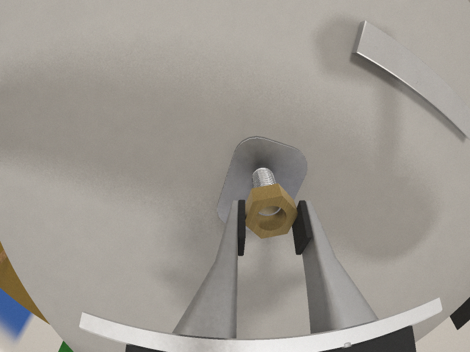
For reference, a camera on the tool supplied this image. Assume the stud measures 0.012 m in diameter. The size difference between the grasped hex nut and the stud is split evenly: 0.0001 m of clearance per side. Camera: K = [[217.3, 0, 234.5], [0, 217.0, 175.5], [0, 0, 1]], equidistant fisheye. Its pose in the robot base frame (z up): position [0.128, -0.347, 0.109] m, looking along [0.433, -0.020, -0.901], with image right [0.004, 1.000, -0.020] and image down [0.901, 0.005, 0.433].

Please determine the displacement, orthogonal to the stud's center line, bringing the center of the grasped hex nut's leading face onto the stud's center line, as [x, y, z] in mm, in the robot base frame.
[0.0, 0.0, 0.0]
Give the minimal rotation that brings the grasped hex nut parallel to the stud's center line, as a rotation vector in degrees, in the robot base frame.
[0, 0, 0]
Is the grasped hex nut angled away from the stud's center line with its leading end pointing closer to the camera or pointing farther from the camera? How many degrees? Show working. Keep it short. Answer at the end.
Leading end at [268, 204]
10 mm back along its center line: [271, 218]
If it were straight, that would be at [271, 218]
The difference has a component of 0.1 px farther from the camera
At about 2.0 px/mm, that's 0.1 / 2.0 = 0.0 mm
Its tail end leans asin(0.0 / 10) = 0° that way
Final answer: 0°
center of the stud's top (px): [268, 204]
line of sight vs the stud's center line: 34°
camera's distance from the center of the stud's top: 9.4 cm
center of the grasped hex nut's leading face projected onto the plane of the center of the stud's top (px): [268, 204]
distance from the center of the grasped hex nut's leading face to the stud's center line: 0.0 mm
